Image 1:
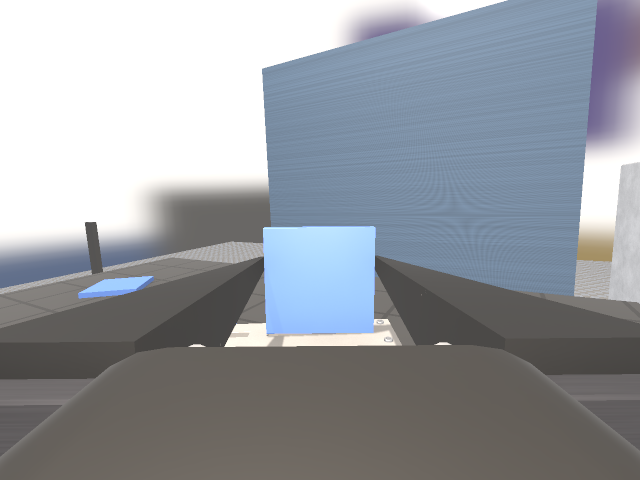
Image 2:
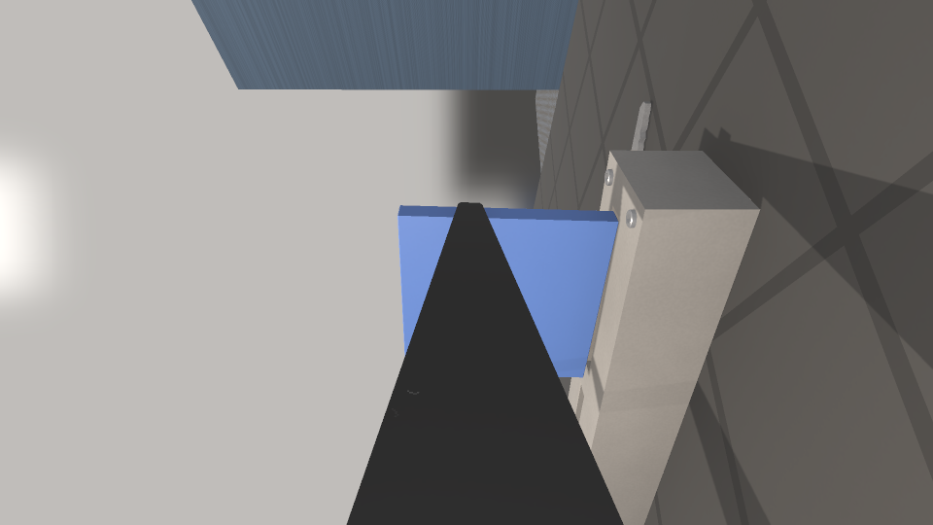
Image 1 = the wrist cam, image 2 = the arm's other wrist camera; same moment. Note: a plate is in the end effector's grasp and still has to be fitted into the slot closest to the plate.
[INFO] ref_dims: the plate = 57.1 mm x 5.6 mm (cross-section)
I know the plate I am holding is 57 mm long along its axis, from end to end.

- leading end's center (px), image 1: [319, 331]
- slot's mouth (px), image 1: [320, 331]
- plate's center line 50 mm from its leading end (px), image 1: [319, 239]
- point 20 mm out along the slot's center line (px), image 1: [318, 296]
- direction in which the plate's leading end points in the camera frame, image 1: [0.01, 0.99, 0.14]
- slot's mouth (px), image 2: [599, 298]
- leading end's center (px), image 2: [597, 302]
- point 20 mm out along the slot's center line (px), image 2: [531, 298]
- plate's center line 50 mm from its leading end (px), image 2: [425, 297]
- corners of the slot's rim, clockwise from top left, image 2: [612, 206], [618, 217], [588, 374], [584, 360]
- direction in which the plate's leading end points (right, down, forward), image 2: [1.00, 0.03, 0.02]
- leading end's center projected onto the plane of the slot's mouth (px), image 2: [600, 302]
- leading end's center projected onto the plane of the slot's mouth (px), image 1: [320, 333]
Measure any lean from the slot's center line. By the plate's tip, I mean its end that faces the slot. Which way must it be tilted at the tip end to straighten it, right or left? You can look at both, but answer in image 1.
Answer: right
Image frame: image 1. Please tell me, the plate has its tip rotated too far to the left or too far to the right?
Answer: Too far to the left.
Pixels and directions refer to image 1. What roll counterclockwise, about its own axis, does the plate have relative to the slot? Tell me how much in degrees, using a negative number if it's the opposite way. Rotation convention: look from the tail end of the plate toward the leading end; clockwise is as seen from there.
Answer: 0.0
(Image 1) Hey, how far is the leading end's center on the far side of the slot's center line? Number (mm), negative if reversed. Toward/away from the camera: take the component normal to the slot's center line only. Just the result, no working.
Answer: -1.8
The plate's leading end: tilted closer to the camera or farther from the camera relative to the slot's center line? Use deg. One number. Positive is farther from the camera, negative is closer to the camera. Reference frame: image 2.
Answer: 1.0
